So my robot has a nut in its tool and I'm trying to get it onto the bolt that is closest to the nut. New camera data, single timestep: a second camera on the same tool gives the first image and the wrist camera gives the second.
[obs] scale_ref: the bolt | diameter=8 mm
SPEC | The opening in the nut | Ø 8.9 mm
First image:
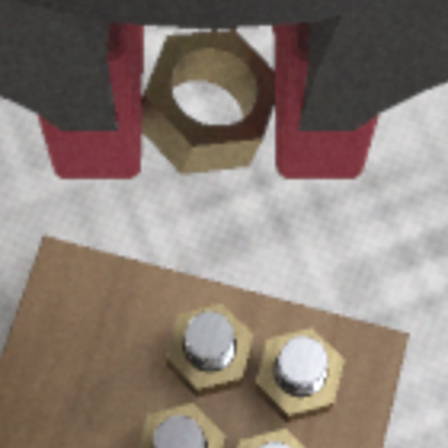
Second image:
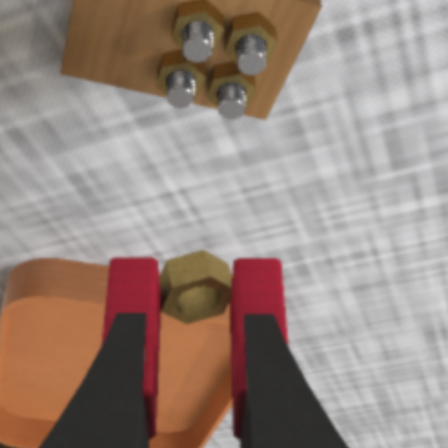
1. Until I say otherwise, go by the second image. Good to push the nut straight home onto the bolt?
No. Swing the nut's tail end 11 degrees left and 3 degrees away from the camera, pivoting on its leading end. Move the nut 1 mm right and 4 mm away from the camera. Then slide it straight on.
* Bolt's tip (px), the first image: (209, 334)
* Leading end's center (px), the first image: (201, 117)
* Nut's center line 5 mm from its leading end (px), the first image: (211, 95)
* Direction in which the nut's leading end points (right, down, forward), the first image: [-0.20, 0.41, 0.89]
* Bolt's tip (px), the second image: (197, 50)
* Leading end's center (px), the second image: (191, 273)
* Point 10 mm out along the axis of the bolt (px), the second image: (197, 75)
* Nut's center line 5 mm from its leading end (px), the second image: (196, 293)
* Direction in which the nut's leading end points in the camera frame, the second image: [-0.20, -0.72, 0.67]
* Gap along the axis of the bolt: 73 mm
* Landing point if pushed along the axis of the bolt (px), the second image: (194, 39)
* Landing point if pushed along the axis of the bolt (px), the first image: (204, 312)
